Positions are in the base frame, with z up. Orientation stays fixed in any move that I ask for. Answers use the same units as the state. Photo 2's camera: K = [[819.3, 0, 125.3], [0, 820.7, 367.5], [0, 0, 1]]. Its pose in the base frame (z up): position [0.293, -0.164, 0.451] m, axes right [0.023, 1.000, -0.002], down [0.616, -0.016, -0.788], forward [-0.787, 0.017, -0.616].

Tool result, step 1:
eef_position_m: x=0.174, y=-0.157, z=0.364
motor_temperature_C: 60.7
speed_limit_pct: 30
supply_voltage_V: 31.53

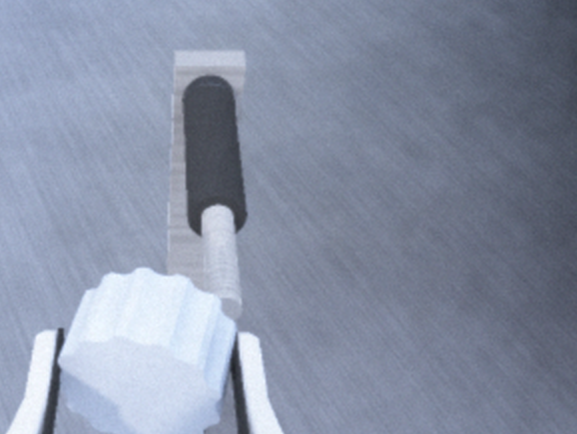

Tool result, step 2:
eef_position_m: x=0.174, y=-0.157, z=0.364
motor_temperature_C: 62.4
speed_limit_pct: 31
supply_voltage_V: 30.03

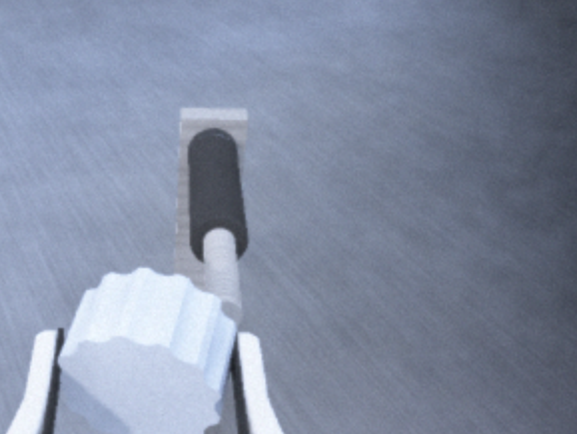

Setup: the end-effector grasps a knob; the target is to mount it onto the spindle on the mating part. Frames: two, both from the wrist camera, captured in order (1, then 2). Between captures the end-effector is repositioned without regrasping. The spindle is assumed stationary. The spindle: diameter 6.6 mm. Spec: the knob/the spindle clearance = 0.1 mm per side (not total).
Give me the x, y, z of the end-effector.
x=0.174, y=-0.157, z=0.364
